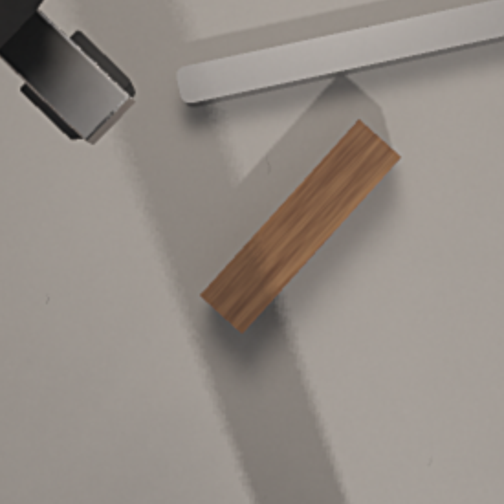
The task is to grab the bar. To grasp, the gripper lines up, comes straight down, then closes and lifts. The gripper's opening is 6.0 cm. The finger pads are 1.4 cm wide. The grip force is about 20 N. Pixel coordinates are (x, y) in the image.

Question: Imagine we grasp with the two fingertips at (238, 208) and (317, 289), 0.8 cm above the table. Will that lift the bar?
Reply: Yes.
